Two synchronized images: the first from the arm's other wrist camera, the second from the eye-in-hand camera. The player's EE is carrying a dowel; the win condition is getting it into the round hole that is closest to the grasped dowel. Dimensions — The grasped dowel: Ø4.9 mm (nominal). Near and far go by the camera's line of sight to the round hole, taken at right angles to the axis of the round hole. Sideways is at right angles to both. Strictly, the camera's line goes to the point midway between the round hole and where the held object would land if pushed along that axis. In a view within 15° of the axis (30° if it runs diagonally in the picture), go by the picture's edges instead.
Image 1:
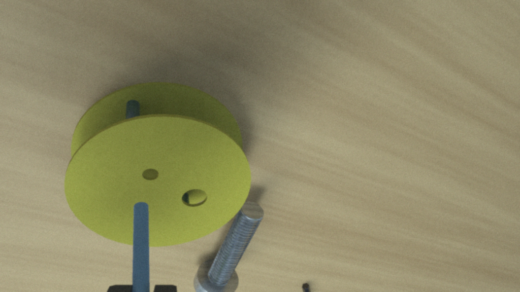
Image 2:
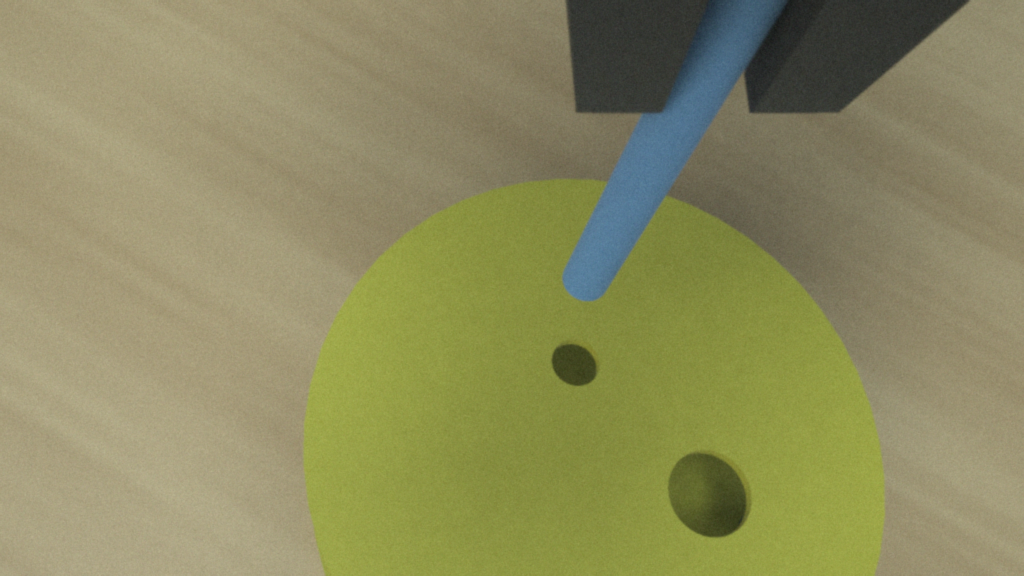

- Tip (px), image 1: (141, 206)
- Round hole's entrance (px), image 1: (150, 174)
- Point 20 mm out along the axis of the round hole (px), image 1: (151, 215)
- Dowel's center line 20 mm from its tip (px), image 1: (141, 255)
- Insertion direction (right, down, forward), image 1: [-0.20, -0.64, 0.75]
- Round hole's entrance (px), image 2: (575, 362)
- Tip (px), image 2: (585, 279)
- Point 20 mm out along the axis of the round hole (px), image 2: (620, 295)
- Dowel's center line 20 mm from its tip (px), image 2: (641, 179)
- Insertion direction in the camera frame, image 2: [-0.16, 0.42, 0.89]
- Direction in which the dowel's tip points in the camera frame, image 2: [-0.16, 0.42, 0.89]
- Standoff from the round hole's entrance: 18 mm
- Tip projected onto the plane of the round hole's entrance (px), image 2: (550, 342)
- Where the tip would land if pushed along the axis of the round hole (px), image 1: (141, 170)
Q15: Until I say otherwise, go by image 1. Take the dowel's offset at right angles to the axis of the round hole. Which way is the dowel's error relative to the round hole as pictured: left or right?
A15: Left
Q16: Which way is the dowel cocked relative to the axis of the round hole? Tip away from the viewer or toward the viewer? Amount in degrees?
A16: 0.0 deg
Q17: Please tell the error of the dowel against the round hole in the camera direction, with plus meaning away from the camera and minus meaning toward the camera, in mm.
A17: -2 mm
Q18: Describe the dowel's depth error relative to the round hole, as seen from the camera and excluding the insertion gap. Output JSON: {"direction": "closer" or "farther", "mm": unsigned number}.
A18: {"direction": "closer", "mm": 2}
